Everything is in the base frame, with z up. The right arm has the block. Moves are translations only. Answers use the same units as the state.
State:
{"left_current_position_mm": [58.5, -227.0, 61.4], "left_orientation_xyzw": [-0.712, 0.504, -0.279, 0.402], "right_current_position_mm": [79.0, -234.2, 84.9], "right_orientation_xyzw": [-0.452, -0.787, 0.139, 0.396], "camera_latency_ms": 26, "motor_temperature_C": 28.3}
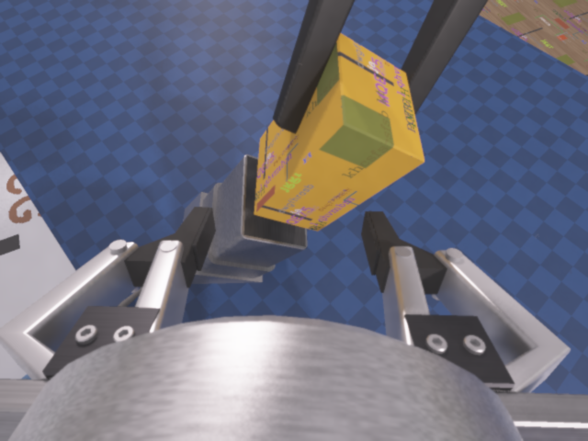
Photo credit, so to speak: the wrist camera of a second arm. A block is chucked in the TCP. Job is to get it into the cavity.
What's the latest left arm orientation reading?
[-0.712, 0.504, -0.279, 0.402]

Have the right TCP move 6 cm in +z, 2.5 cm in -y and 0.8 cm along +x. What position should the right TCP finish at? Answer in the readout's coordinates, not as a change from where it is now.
[87.0, -259.2, 144.9]
